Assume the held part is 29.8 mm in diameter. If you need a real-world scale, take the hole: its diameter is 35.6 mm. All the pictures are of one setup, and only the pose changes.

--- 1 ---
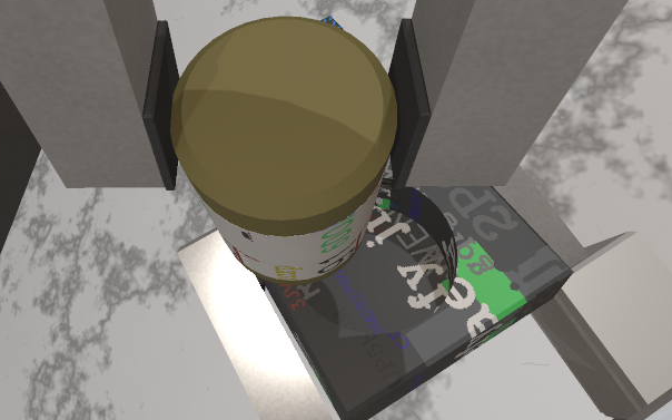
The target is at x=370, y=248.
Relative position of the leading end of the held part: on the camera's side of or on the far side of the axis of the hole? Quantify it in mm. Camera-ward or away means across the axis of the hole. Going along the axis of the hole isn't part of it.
4.5 mm to the far side
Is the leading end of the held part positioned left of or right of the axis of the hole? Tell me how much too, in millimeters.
15.1 mm left
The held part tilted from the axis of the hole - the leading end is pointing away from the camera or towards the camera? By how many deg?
10° away
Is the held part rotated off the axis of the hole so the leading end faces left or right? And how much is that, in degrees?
3° left
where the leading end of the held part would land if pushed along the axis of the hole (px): x=298, y=235
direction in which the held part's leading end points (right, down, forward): [0.08, 0.42, 0.90]
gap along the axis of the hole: 10.9 mm

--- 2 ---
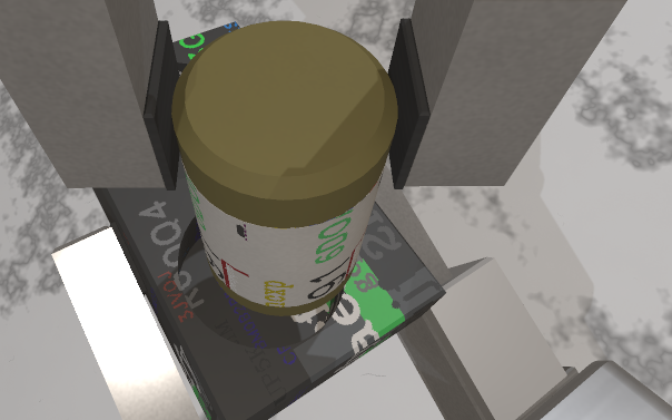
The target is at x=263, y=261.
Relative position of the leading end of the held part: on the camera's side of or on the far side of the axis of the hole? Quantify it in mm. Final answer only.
1.0 mm to the far side
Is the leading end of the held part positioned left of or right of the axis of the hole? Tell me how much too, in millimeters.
2.5 mm right
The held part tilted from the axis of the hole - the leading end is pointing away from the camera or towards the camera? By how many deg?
3° away
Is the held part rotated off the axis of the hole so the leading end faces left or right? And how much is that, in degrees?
7° right
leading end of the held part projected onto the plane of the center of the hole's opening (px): x=275, y=260
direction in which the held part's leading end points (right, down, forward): [0.01, 0.58, 0.82]
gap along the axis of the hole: 8.4 mm

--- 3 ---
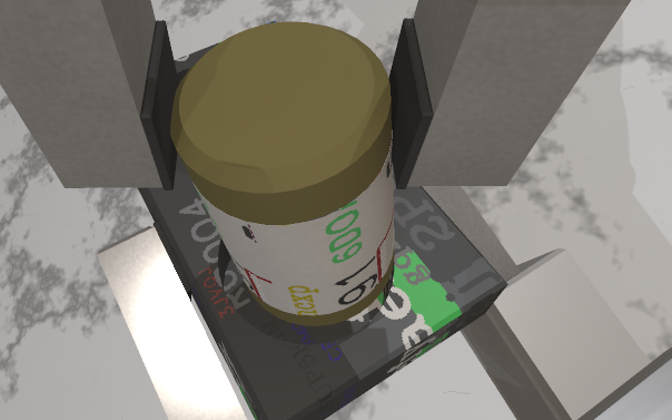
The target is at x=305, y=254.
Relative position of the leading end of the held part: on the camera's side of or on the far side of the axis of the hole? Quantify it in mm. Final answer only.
1.2 mm to the camera's side
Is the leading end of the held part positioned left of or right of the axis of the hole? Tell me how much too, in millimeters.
2.1 mm right
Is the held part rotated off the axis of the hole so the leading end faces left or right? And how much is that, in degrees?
10° right
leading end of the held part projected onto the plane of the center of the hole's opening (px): x=315, y=261
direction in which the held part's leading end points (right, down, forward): [0.18, 0.62, 0.76]
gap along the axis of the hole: 3.6 mm

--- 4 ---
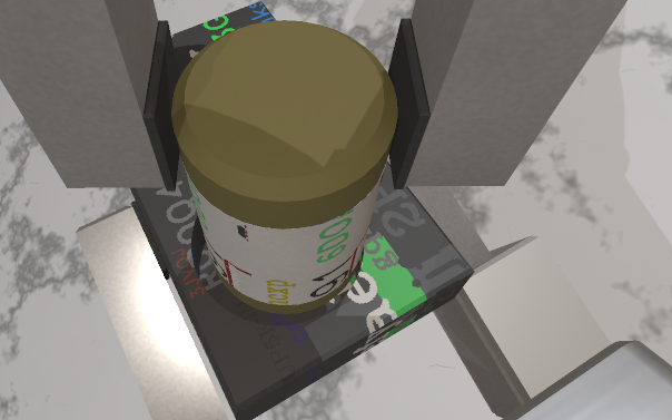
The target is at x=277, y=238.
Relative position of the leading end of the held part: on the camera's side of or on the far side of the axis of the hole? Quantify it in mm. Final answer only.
2.2 mm to the camera's side
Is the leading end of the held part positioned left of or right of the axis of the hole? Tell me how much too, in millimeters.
1.6 mm right
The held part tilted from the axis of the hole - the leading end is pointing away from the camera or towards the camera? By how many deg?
1° away
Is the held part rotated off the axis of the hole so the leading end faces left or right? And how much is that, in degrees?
1° right
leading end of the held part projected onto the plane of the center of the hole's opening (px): x=284, y=248
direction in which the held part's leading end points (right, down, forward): [0.03, 0.57, 0.82]
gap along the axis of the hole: 3.2 mm

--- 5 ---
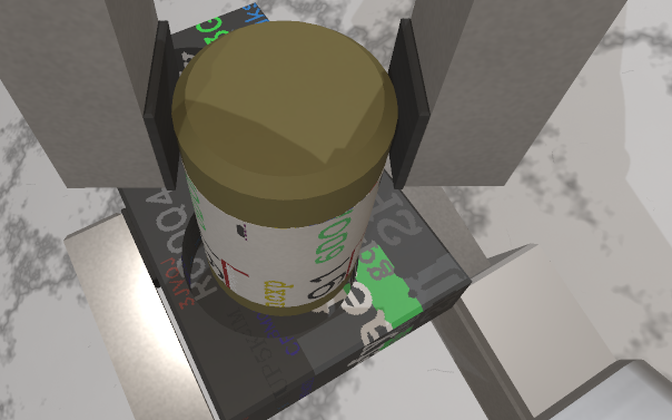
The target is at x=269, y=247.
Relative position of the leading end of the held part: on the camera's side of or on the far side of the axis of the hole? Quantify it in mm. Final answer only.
0.1 mm to the far side
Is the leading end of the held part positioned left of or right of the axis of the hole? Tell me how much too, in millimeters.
2.3 mm right
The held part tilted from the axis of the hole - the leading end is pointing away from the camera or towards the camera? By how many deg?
0°
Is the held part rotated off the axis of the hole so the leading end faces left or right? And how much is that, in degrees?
0°
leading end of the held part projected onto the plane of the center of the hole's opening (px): x=281, y=246
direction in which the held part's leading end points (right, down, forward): [0.01, 0.58, 0.82]
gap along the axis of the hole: 1.4 mm
